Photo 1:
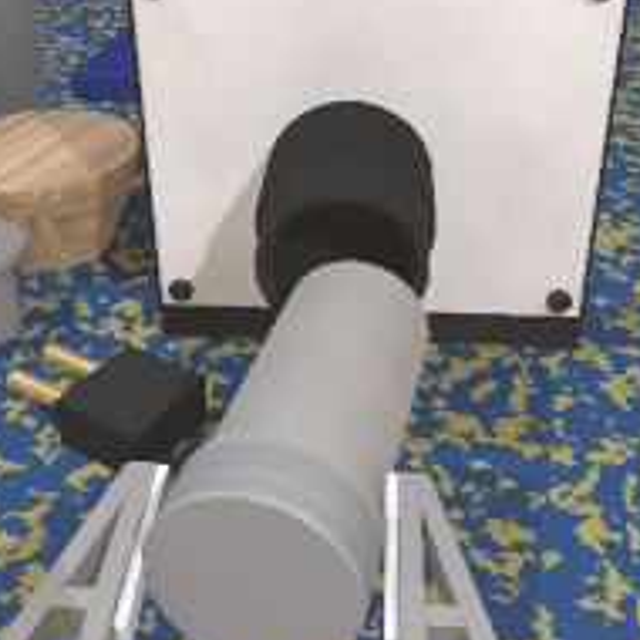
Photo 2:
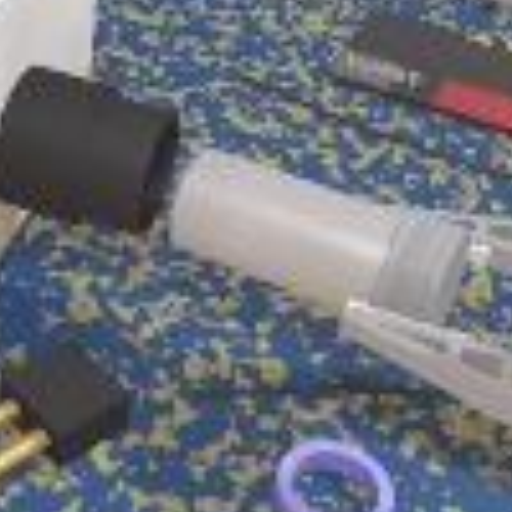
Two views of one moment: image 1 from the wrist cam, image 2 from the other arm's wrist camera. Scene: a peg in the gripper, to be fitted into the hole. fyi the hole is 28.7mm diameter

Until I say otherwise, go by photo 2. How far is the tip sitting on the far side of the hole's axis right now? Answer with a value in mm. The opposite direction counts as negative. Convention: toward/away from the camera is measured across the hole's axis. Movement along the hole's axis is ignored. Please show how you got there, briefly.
Photo 2: tip at [189, 194], hole at [159, 174]
Photo 1: tip at [358, 320], hole at [341, 269]
Let g be the gap along the axis, d the offset away from photo 2's camera, and s the offset downward in photo 2
s ≈ 3.0 mm
In photo 2 it looks 9.3 mm out along the axis: 0.98 g + 0.19 d = 9.3
In photo 1 it looks 4.1 mm across the axis (right is positive): 0.81 d - 0.58 s = 4.1
Solving: g = 8.1 mm, d = 7.2 mm
=> +7.2
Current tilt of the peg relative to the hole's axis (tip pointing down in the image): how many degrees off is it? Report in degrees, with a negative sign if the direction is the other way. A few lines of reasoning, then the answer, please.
Tip at [189, 194]
50 mm back along its center line: [364, 259]
If it were straight, that would be at [372, 249]
The difference has a component of 12.1 px down in the image
At about 3.91 px/mm, that's 12.1 / 3.91 = 3.1 mm
Its rear end leans asin(3.1 / 50) = 4° that way, so its tip points up in the image
=> -4
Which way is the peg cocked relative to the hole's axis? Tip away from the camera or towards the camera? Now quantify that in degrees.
10 degrees away
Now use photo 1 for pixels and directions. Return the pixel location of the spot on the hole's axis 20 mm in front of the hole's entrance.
[337, 326]
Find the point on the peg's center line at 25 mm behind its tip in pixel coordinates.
[329, 392]
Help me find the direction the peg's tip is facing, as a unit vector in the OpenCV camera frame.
[0.25, -0.43, 0.87]
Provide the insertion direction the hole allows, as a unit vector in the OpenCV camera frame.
[0.08, -0.49, 0.87]
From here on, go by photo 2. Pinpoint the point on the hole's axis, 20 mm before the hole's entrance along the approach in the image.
[231, 195]
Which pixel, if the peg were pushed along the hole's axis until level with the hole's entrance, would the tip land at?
[160, 186]
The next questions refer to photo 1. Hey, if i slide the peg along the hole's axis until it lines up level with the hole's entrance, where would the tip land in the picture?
[359, 298]
